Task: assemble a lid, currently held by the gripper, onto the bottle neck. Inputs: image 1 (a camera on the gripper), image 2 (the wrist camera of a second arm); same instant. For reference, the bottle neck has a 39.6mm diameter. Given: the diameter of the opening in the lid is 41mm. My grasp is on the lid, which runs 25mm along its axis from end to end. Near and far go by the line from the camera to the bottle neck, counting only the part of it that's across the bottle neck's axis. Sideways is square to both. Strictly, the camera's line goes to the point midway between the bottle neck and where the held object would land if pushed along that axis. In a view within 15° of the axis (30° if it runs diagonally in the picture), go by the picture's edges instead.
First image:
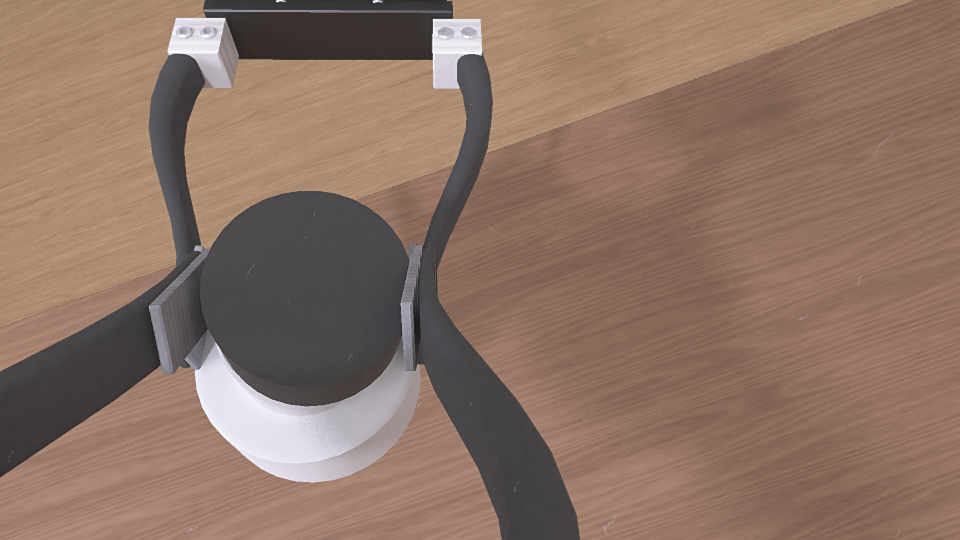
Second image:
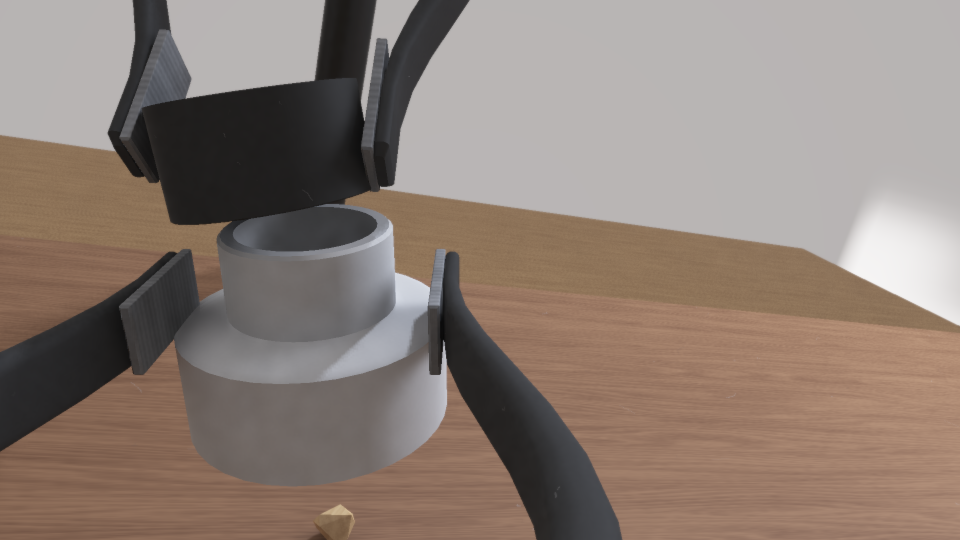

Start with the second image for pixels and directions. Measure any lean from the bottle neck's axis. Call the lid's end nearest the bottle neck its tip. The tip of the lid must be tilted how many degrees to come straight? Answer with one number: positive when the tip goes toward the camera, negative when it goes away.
-10°

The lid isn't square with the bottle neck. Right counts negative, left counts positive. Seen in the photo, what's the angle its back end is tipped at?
6°

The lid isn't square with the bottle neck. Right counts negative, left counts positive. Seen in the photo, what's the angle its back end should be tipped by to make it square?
-6°

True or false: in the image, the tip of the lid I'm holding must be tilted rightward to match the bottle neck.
False

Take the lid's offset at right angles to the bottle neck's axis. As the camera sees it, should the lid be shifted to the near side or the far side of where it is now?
the near side

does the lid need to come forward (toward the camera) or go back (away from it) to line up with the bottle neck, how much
forward, 2.9 mm

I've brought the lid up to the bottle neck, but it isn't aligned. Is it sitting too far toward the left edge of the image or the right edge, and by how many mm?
The left edge, 6.1 mm
